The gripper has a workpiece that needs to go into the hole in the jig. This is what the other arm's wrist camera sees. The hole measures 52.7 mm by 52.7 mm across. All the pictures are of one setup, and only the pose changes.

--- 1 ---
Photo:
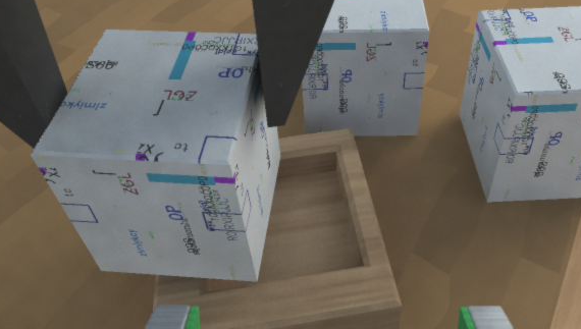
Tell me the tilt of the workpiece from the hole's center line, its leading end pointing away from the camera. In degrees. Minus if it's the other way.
+2
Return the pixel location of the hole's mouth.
(277, 210)
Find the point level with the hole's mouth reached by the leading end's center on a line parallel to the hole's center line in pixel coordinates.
(202, 224)
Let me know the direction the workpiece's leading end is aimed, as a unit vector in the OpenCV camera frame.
[0.03, 0.73, 0.69]

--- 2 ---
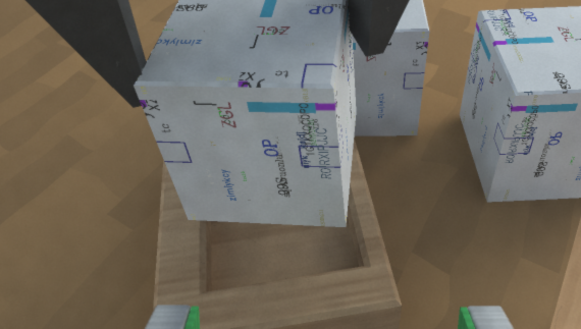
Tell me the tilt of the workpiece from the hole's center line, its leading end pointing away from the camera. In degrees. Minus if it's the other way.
0
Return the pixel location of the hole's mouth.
(277, 210)
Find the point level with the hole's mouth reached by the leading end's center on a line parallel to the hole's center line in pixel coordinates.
(283, 199)
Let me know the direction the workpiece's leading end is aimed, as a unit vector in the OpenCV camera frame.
[0.08, 0.74, 0.66]

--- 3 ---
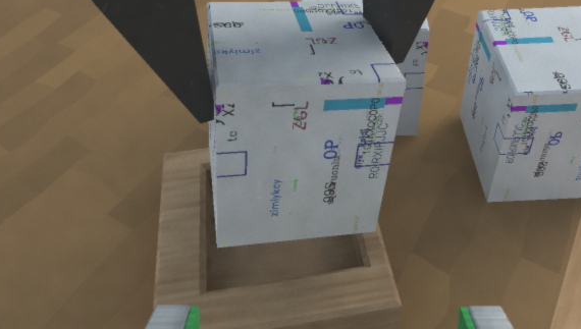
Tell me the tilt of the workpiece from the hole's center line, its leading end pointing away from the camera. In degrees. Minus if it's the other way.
-8
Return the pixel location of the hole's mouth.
(277, 210)
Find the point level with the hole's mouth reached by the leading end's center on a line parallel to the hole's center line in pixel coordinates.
(288, 208)
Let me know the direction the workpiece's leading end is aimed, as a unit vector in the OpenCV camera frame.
[-0.10, 0.84, 0.53]

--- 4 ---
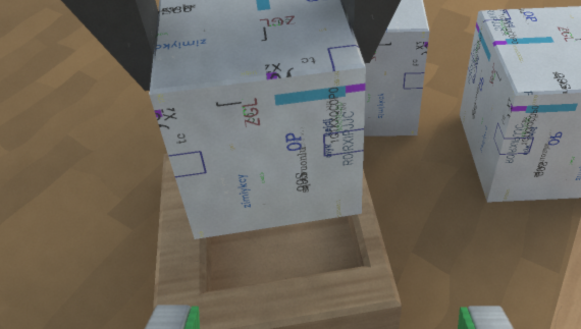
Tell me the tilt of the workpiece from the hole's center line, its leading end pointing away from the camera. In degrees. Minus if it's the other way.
0
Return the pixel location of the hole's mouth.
(277, 210)
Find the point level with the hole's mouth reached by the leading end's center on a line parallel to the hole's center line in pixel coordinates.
(277, 210)
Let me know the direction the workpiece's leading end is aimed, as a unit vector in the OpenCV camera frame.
[0.03, 0.75, 0.66]

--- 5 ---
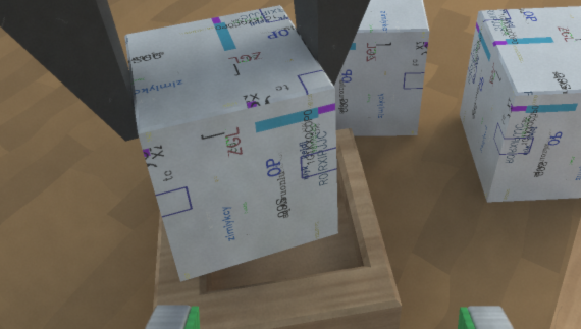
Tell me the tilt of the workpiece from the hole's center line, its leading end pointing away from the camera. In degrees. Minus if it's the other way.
-6
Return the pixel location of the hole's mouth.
(277, 210)
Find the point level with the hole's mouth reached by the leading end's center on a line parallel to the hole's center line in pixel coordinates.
(247, 221)
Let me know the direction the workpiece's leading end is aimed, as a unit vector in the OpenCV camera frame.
[0.03, 0.82, 0.58]

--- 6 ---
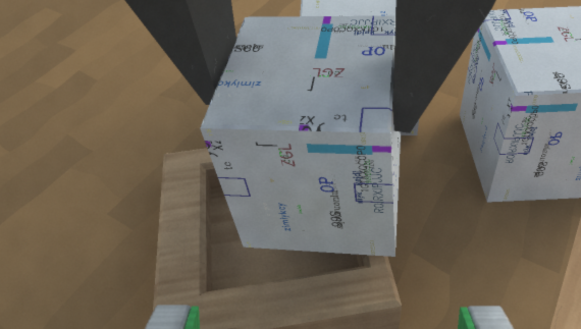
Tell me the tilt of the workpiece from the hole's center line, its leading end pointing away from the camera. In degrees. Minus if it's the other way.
0
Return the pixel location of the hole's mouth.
(277, 210)
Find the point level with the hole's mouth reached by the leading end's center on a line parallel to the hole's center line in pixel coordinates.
(328, 202)
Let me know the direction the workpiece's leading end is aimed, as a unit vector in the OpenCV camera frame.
[0.11, 0.74, 0.66]

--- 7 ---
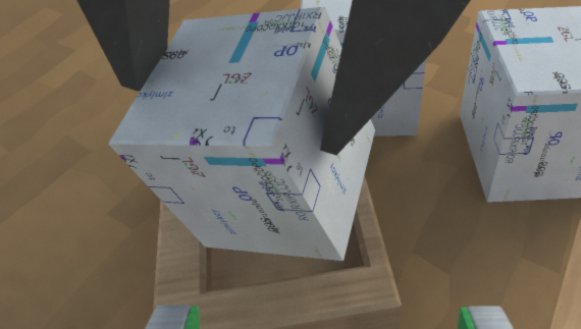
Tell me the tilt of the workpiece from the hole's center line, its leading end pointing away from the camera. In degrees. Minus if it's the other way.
+1
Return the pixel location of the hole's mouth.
(277, 210)
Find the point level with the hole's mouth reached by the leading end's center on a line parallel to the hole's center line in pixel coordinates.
(295, 209)
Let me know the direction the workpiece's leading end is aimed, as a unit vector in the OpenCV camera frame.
[0.31, 0.68, 0.67]
